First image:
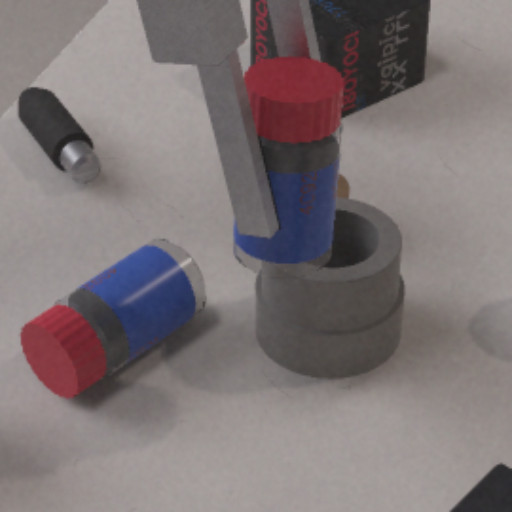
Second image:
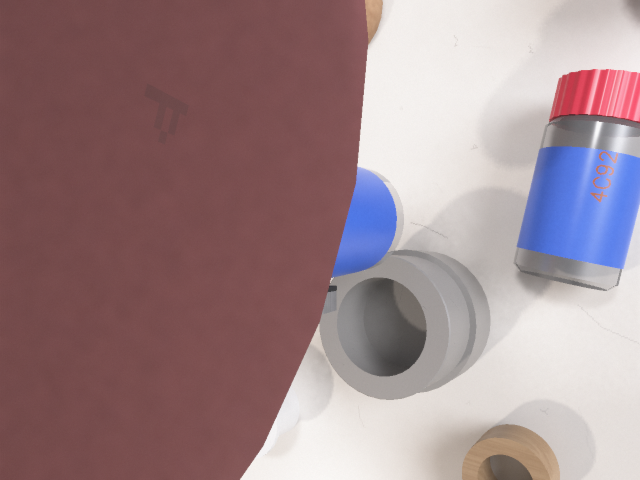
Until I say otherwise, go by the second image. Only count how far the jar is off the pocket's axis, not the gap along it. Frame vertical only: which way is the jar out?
Toward the top
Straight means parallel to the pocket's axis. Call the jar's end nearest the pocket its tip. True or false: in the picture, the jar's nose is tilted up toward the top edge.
True
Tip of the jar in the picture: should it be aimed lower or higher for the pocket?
lower
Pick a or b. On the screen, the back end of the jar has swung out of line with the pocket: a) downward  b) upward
a
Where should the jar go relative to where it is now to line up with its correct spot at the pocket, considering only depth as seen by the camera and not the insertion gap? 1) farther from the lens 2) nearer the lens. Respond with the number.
1
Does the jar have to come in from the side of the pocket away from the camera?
No
